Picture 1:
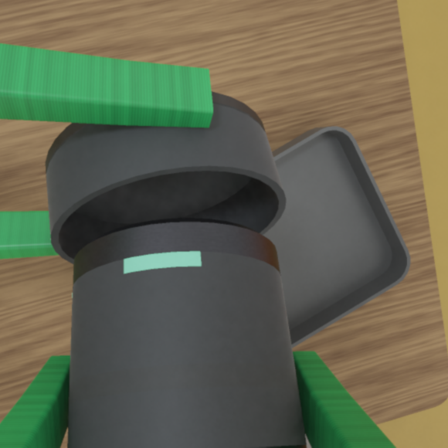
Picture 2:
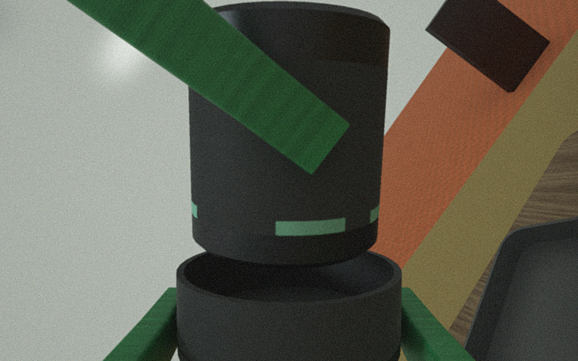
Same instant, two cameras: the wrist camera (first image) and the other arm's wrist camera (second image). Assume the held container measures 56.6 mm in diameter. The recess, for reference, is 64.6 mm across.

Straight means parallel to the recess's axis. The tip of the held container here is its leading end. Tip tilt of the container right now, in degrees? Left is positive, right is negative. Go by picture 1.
-7°

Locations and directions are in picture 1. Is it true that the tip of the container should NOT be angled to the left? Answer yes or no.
no

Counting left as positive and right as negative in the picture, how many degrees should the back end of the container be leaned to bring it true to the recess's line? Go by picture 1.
-7°

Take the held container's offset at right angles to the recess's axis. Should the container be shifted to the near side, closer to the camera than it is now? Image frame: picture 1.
No

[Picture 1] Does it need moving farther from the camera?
Yes.

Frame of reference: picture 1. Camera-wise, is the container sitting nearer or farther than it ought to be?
nearer
